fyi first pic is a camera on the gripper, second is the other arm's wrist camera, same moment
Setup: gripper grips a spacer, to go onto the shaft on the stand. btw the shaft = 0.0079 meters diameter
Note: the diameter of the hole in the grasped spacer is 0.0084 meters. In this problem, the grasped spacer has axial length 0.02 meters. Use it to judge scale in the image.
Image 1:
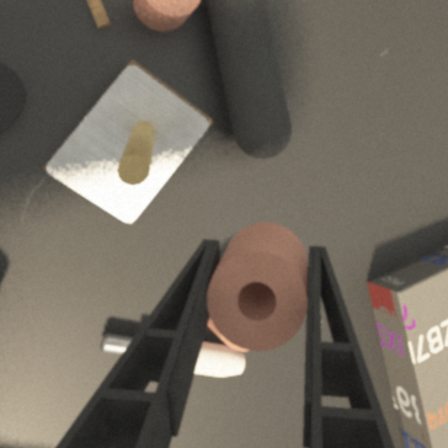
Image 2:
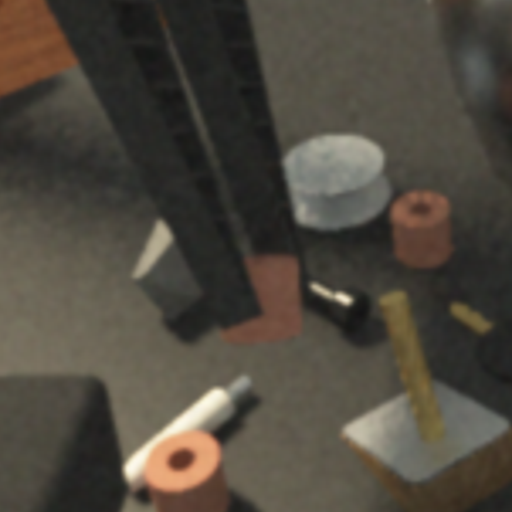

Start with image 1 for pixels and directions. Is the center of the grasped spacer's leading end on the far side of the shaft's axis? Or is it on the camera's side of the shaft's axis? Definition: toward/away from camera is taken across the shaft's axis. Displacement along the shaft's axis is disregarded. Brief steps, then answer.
Image 1: leading end at [265, 263], shaft at [133, 170]
Image 2: leading end at [261, 335], shaft at [392, 298]
Let g be the gap along the axis, d the offset away from image 1's camera, and s the offset to the right in image 1
s ≈ 28.4 mm
In image 1 it looks 16.8 mm out along the axis: 0.29 g + 0.88 d - 0.38 s = 16.8
In image 2 it looks 0.9 mm out along the axis: 0.92 g + 0.13 d - 0.38 s = 0.9
Solving: g = 8.7 mm, d = 28.5 mm
=> Far side

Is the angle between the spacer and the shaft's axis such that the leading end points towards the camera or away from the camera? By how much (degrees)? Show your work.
If it were straight, the spacer would be seen about 30° from end-on
It's seen about 23° from end-on
Its tail end leans 30 - 23 = 7° towards the camera, so its leading end points away from the camera
=> 7 degrees away
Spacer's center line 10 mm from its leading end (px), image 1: [261, 281]
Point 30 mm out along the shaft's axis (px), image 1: [121, 216]
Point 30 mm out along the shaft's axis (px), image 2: [364, 203]
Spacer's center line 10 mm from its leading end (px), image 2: [259, 297]
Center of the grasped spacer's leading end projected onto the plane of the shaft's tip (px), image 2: [271, 363]
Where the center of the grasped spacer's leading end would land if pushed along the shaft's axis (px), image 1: [259, 248]

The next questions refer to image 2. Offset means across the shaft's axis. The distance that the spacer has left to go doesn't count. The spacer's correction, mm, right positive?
37.3 mm

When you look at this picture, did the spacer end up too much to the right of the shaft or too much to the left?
left
